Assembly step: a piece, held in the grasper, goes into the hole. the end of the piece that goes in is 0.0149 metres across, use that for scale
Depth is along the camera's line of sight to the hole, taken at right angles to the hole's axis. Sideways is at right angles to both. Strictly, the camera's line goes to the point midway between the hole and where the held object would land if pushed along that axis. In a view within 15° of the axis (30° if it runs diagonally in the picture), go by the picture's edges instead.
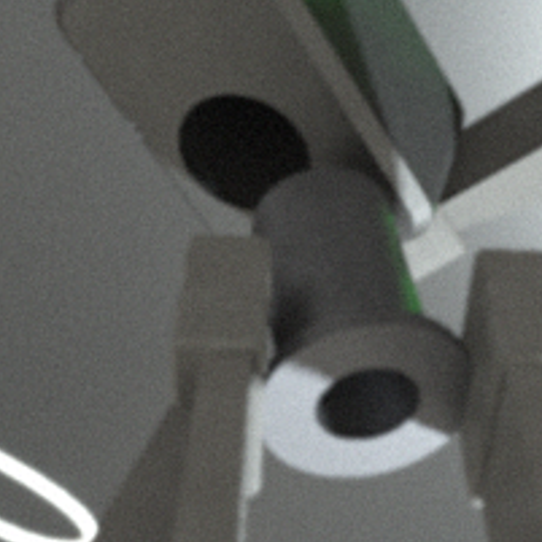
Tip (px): (321, 225)
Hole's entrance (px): (243, 154)
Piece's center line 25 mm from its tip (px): (365, 397)
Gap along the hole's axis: 3.7 mm
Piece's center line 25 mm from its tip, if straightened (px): (248, 389)
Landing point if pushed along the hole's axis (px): (330, 204)
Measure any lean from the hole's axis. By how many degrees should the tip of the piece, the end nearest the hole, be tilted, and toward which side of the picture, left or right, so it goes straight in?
23° to the right
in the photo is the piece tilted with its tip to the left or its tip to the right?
left
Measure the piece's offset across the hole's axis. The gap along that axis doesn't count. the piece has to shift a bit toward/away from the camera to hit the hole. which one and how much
toward, 0.7 mm
